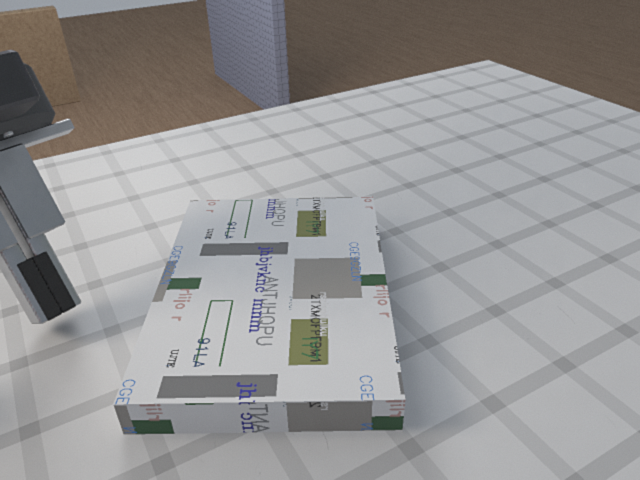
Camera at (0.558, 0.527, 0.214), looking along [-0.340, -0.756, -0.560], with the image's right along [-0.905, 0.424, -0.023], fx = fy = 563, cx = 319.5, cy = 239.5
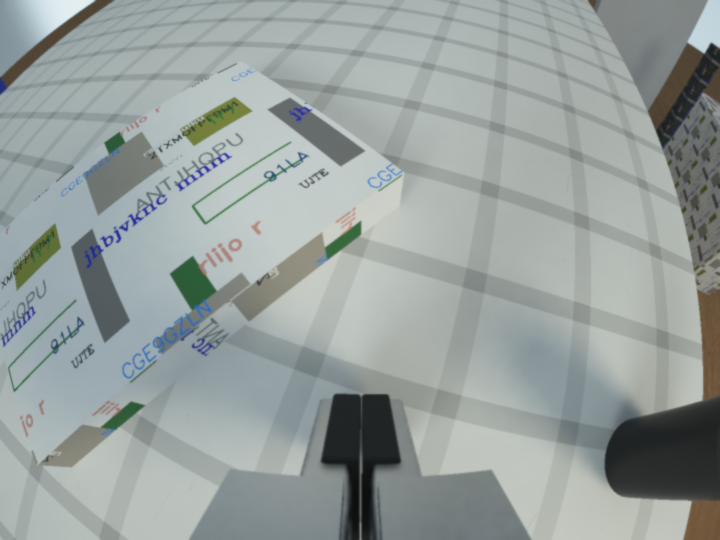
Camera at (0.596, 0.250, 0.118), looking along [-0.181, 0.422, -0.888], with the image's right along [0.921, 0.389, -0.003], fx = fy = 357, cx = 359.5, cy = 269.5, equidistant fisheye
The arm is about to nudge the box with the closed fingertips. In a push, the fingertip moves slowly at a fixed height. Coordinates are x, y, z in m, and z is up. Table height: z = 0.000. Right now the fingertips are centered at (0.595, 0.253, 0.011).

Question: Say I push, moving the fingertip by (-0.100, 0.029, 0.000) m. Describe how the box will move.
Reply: It slides along with almost no turn.
